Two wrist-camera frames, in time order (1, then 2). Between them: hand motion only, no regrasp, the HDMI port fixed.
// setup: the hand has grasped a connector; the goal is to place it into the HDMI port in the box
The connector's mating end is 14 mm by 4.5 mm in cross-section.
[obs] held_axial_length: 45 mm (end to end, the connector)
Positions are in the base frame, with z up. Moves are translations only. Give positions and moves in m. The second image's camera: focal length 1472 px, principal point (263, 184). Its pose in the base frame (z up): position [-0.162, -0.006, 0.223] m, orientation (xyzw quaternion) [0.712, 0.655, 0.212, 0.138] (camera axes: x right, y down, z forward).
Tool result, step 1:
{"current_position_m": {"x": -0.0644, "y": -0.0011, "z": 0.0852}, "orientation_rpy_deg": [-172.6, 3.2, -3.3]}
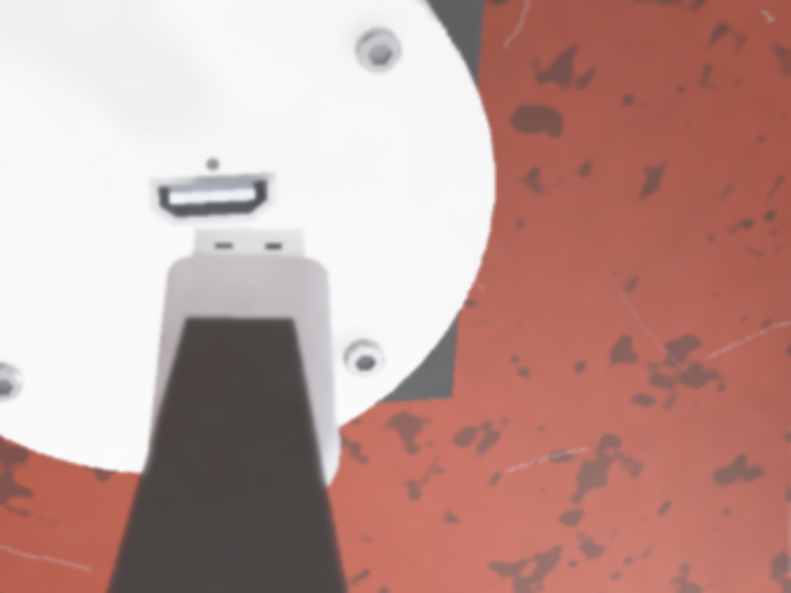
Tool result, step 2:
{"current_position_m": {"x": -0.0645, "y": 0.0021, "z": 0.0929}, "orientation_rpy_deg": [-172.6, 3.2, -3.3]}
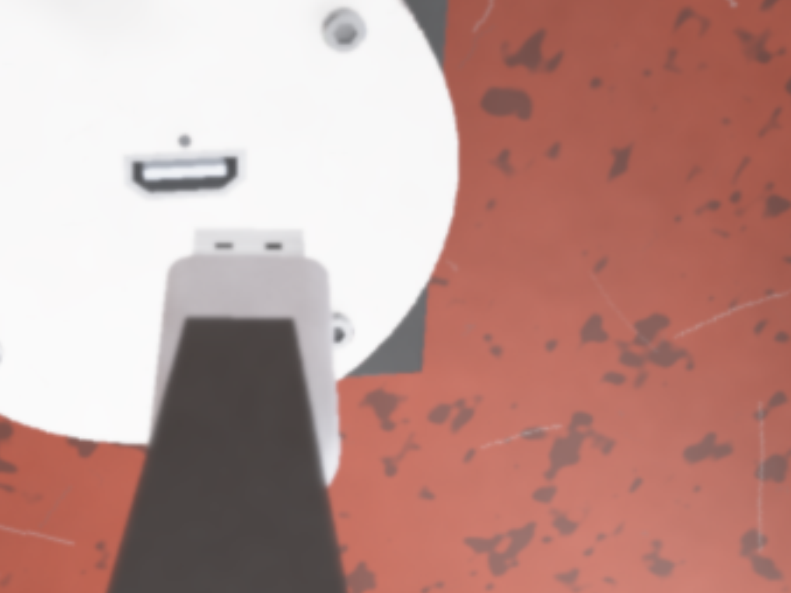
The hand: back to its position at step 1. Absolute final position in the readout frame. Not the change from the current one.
{"x": -0.0644, "y": -0.0011, "z": 0.0852}
